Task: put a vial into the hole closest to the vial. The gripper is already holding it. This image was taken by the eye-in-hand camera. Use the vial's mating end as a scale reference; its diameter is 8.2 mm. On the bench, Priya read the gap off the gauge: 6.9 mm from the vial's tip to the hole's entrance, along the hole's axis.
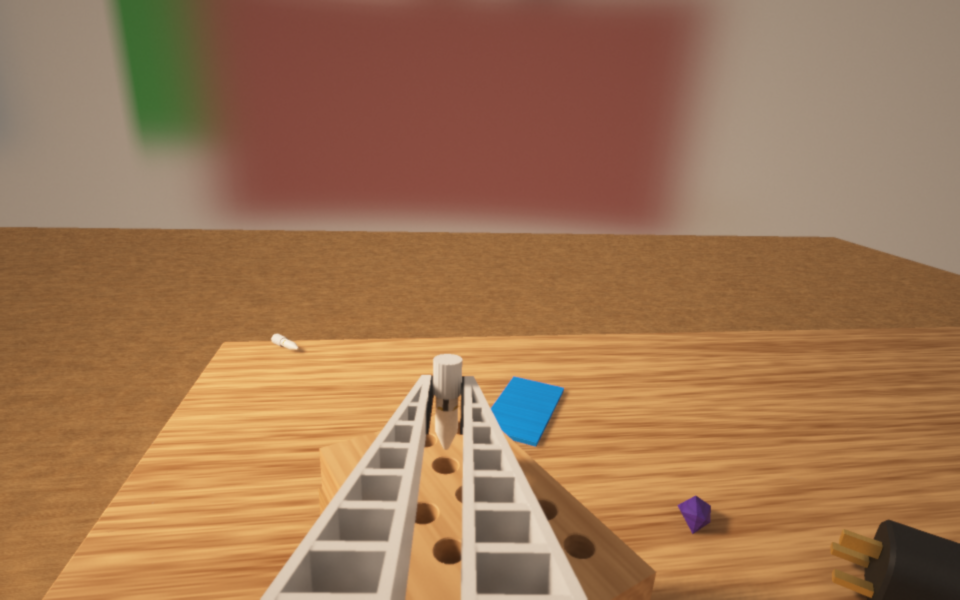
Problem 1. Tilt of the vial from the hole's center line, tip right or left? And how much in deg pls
Right, 1 degree

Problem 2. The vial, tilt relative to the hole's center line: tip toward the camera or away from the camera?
Toward

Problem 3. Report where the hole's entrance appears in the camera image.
[445, 465]

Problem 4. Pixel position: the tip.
[446, 448]

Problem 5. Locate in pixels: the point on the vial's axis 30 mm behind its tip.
[447, 374]

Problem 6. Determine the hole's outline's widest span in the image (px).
26 px

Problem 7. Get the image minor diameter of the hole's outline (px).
17 px

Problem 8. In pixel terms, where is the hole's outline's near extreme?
[445, 473]

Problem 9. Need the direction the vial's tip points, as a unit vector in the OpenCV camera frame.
[-0.04, 0.96, 0.27]

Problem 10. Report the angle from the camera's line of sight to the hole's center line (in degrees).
52 degrees

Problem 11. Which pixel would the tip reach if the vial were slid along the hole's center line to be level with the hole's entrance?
[445, 463]

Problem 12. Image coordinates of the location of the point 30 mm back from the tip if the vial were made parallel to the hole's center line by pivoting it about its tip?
[448, 377]
